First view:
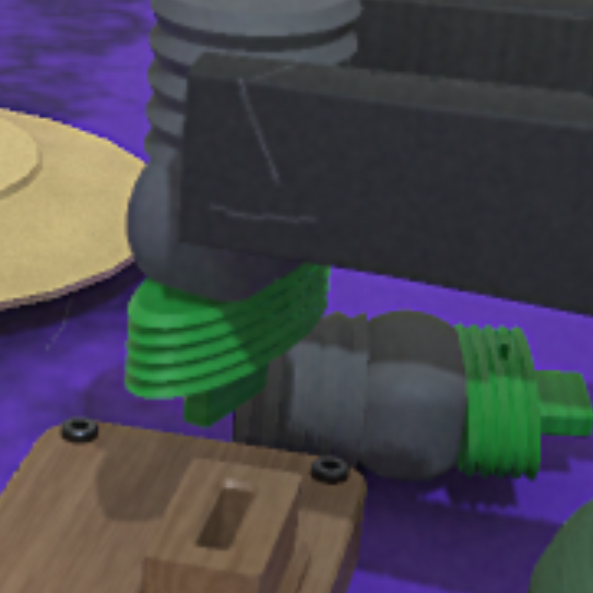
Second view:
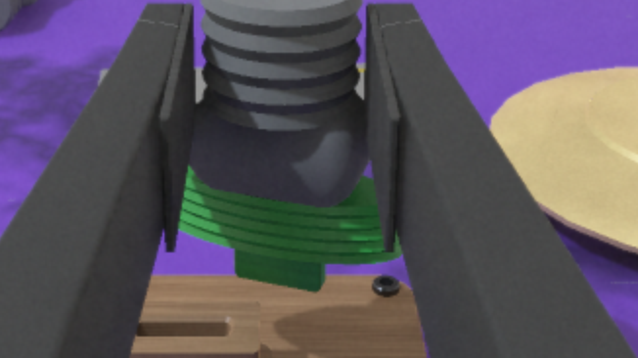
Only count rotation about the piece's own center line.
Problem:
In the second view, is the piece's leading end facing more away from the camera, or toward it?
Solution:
away
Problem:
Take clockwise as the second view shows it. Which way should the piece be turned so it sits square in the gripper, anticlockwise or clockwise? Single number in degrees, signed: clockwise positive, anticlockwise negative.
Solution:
-18.4
